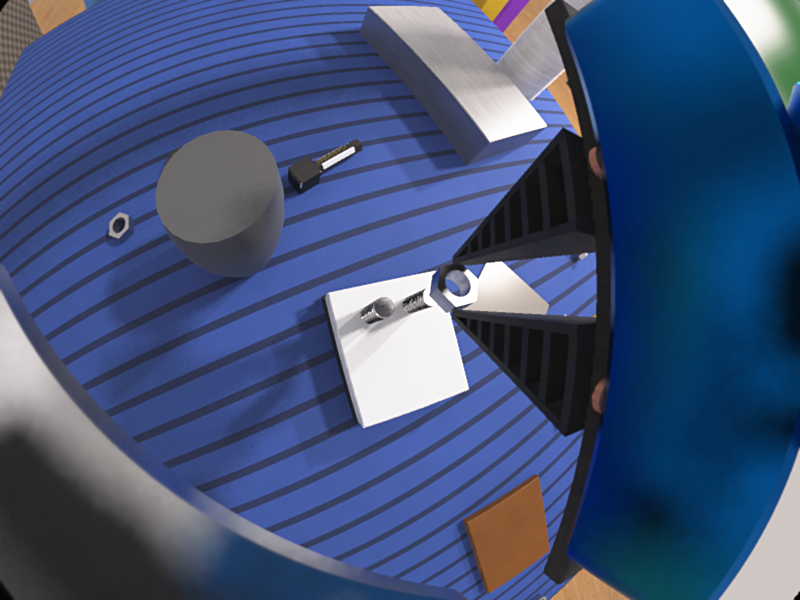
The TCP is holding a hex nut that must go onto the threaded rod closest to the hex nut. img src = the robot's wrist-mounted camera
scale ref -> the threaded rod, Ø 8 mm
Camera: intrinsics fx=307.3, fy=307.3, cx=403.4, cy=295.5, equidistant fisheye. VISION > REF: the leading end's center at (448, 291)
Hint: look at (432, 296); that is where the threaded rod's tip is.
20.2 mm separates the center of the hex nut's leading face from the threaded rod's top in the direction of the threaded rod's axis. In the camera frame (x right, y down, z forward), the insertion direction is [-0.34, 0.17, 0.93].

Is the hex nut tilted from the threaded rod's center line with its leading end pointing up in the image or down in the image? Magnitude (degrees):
10° down
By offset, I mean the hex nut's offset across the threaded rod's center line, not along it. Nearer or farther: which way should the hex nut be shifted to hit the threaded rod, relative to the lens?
Farther
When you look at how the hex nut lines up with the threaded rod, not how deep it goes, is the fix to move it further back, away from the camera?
Yes
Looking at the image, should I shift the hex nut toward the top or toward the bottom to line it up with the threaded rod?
Shift it toward the top of the image.
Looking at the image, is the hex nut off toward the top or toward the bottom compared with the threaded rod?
It's off toward the bottom of the image.
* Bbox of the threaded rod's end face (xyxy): [423, 286, 441, 306]
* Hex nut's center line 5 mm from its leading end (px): (455, 285)
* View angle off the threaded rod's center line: 27°
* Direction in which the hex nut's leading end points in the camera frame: [-0.31, 0.35, 0.88]
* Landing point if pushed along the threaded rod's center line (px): (423, 301)
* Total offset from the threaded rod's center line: 5 mm
